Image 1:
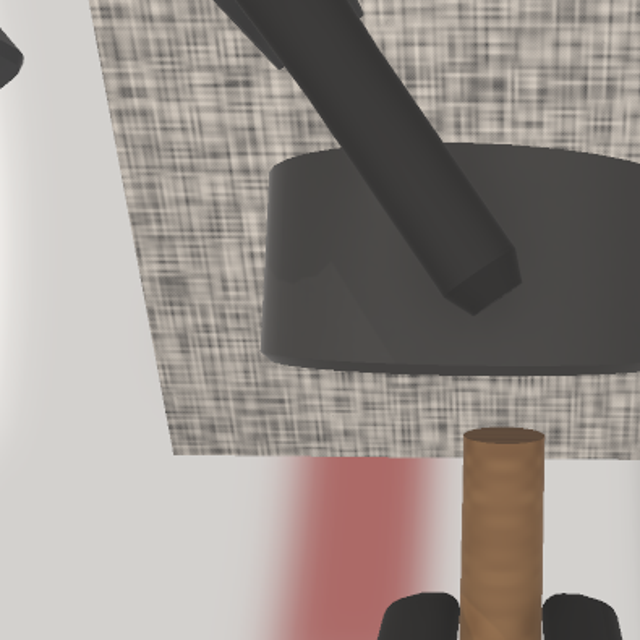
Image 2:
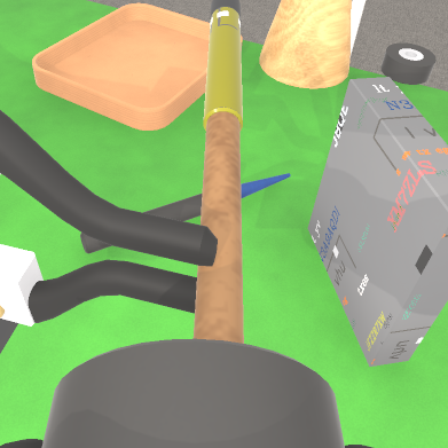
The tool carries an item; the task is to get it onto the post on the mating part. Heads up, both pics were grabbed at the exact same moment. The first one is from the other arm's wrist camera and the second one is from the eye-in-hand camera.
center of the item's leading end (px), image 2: [194, 406]
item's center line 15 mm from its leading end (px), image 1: [475, 206]
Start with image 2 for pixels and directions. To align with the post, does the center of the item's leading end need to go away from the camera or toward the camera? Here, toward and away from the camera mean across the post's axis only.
away
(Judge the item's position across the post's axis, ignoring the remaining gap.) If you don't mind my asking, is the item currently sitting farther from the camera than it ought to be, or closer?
closer
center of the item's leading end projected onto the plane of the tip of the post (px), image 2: [197, 353]
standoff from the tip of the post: 7.9 mm
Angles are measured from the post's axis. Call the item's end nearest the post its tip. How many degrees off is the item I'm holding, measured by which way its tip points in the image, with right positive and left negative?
-2°
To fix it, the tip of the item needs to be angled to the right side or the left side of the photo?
It needs to be angled to the right side.
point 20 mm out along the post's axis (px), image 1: [507, 237]
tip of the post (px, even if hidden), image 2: [217, 365]
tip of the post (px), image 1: [504, 434]
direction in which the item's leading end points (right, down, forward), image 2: [0.01, -0.68, 0.74]
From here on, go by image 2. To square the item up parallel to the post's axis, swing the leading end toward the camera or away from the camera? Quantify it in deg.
0°
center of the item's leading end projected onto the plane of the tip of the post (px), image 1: [470, 441]
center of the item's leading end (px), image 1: [472, 359]
